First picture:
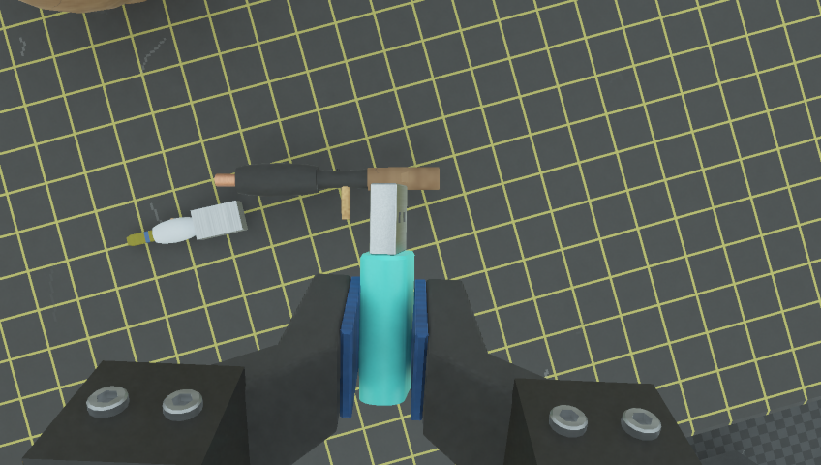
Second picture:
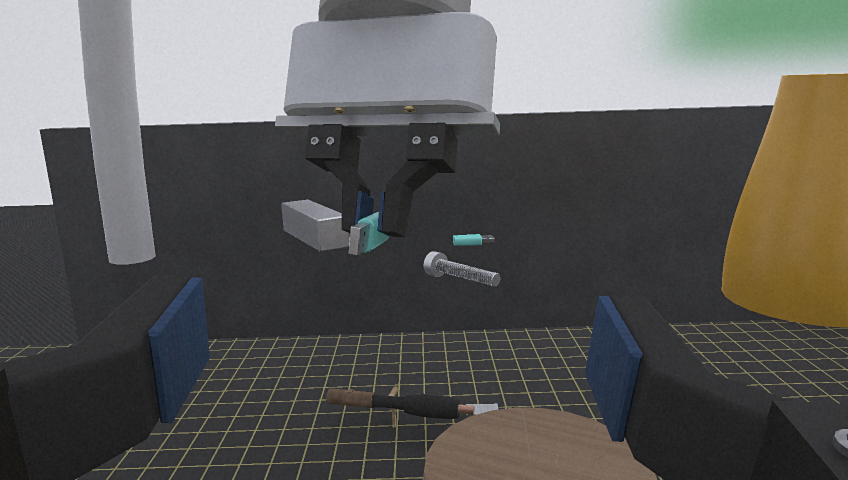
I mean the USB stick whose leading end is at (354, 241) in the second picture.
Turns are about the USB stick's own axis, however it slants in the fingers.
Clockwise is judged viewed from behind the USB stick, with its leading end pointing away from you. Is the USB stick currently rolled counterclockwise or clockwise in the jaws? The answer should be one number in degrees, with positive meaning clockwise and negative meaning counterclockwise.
-9
